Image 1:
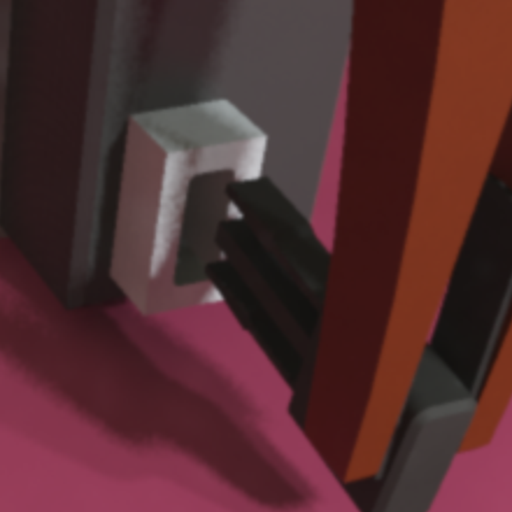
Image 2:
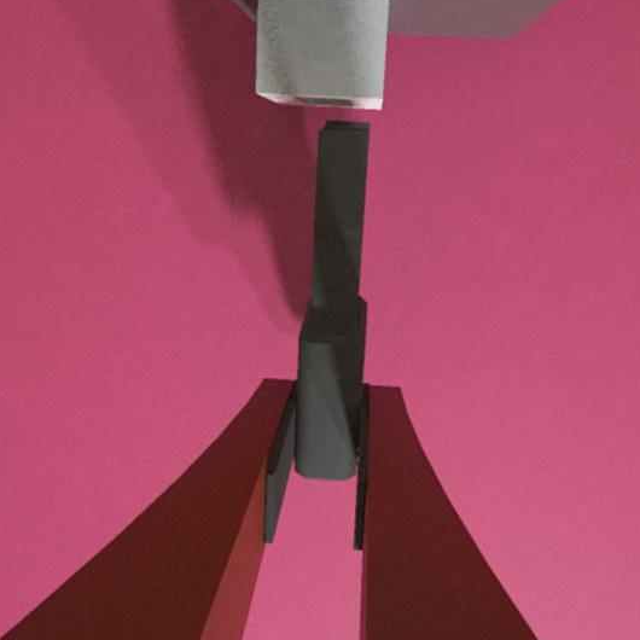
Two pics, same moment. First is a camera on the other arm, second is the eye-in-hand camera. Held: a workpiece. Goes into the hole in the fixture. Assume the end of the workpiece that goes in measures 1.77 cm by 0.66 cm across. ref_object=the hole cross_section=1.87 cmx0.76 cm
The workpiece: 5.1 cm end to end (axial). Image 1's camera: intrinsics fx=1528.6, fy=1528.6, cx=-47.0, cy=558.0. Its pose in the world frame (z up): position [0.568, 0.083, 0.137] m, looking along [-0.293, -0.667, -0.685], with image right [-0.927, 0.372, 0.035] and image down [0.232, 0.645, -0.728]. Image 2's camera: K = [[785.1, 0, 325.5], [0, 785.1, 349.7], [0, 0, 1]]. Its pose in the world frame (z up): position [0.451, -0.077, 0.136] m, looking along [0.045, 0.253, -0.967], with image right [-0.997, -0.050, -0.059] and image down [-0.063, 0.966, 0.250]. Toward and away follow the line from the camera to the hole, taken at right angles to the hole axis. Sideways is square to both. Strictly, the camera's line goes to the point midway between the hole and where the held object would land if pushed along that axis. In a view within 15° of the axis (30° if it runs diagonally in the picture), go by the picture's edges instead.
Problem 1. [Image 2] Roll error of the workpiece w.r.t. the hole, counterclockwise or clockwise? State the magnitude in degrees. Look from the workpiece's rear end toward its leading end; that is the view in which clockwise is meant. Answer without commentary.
0 deg
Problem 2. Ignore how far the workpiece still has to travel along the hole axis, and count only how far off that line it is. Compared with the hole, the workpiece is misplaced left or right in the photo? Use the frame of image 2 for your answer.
Right
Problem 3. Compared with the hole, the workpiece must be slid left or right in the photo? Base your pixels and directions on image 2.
Left
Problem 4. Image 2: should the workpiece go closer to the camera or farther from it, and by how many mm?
farther from the camera, 2.0 mm
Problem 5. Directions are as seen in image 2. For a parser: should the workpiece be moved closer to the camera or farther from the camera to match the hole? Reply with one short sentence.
It should be moved farther from the camera.
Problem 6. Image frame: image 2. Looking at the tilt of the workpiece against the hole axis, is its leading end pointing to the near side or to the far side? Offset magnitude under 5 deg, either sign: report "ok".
Near side
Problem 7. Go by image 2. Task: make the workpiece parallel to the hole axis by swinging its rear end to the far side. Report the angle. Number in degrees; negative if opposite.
-7
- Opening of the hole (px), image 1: (203, 228)
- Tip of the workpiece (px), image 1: (235, 225)
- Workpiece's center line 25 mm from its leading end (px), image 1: (322, 337)
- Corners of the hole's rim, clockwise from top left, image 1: (189, 175), (236, 166), (216, 278), (171, 288)
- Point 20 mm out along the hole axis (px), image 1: (273, 302)
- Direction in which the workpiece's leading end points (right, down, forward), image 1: [-0.36, -0.73, 0.58]
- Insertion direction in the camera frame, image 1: [-0.37, -0.65, 0.67]
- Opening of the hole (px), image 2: (325, 101)
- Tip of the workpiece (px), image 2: (346, 126)
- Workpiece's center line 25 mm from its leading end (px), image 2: (336, 298)
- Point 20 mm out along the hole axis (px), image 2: (318, 244)
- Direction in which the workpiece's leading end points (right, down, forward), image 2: [0.05, -0.93, -0.37]
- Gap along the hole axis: 3.2 mm
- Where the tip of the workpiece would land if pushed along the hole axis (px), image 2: (347, 102)
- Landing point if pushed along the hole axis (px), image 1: (224, 214)
